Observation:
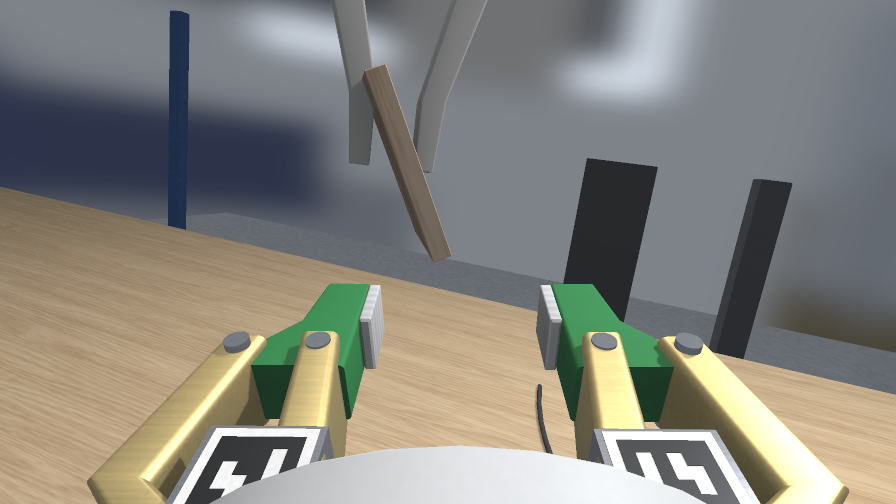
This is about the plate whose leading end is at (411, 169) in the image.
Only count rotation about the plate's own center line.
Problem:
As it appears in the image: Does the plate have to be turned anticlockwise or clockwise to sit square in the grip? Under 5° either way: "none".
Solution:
Clockwise
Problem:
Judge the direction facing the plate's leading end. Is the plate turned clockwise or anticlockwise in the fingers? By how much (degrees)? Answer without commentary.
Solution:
26.6° anticlockwise
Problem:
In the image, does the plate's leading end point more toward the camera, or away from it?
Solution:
Toward
